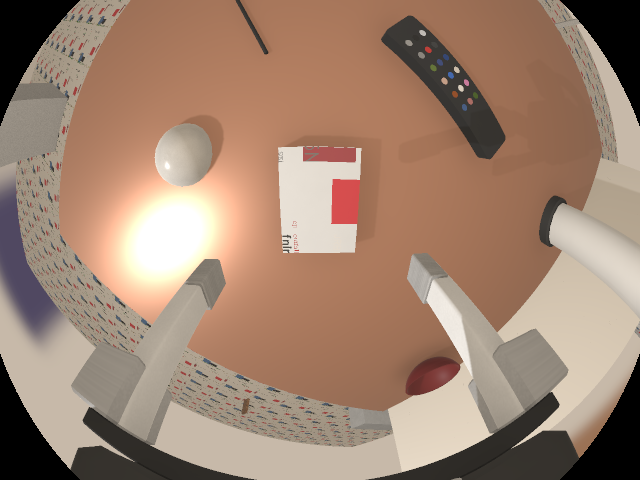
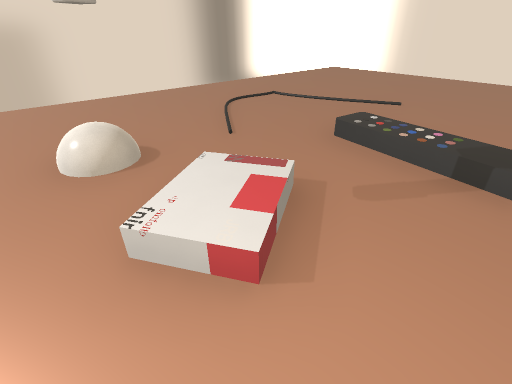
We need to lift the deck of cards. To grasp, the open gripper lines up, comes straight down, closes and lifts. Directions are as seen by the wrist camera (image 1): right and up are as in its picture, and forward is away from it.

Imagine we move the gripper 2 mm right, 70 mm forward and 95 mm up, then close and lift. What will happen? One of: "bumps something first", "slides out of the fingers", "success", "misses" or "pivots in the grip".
success

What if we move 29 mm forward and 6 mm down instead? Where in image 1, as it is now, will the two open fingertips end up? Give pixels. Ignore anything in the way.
[243, 275] and [390, 271]

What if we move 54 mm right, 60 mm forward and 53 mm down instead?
[326, 327] and [432, 315]

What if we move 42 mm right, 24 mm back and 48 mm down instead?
[303, 390] and [483, 356]

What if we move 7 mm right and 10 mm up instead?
[235, 252] and [421, 246]
